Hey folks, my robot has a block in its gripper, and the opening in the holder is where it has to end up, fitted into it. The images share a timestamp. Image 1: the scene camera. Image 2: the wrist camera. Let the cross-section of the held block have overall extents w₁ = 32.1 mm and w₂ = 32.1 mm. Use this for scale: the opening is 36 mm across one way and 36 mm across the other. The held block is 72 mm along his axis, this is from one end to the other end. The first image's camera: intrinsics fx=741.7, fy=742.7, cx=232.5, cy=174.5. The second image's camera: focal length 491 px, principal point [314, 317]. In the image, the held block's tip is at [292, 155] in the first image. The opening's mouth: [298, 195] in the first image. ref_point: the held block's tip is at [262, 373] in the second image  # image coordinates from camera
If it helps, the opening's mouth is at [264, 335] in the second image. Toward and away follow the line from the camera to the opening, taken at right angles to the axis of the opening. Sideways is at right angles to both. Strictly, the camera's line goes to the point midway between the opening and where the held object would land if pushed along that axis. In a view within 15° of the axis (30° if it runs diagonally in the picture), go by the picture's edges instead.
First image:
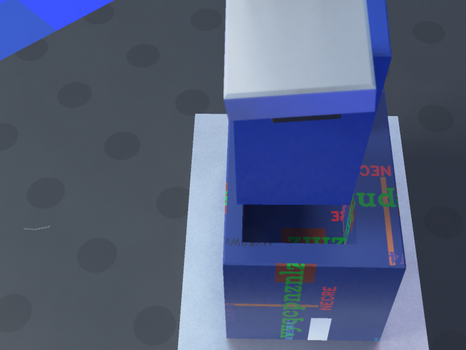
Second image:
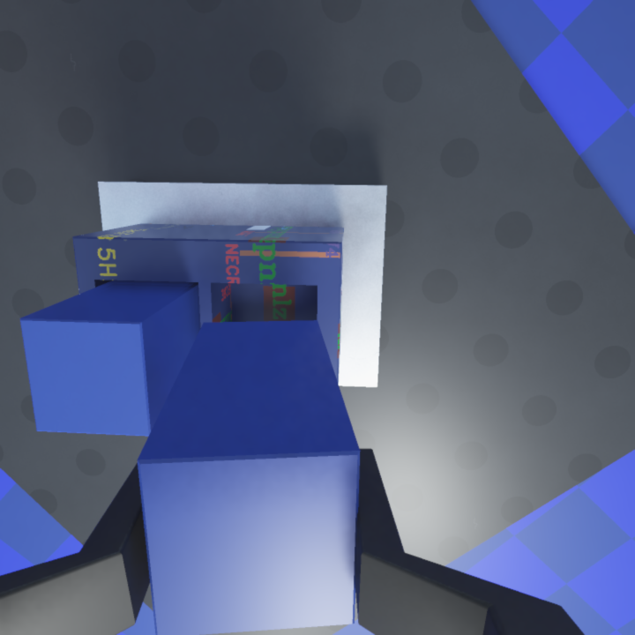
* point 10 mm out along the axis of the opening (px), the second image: [259, 344]
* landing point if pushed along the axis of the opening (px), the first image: [287, 204]
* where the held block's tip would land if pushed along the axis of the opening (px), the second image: [275, 345]
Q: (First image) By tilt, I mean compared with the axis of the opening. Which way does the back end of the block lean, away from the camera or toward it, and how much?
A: Toward the camera, 9 degrees.
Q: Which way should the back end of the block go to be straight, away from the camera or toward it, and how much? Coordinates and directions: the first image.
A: Away from the camera, 9 degrees.
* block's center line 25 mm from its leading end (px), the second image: [260, 412]
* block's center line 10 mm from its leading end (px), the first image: [293, 138]
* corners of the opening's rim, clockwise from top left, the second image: [210, 282], [317, 285], [316, 386], [214, 382]
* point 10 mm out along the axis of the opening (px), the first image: [300, 177]
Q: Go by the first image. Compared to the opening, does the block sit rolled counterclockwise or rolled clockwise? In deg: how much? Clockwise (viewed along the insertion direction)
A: 1° counterclockwise
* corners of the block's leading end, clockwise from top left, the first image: [239, 110], [342, 110], [348, 204], [238, 203]
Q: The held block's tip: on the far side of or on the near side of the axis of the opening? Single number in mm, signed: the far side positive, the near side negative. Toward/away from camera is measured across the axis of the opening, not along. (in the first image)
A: -4.0
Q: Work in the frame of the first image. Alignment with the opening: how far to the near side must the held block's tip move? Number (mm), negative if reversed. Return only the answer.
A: -4.0
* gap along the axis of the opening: 26.3 mm
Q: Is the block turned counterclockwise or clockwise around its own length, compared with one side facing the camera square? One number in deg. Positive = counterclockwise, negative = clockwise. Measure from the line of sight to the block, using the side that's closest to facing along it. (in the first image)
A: 6
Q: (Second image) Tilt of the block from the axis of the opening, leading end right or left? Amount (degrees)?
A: 8° left
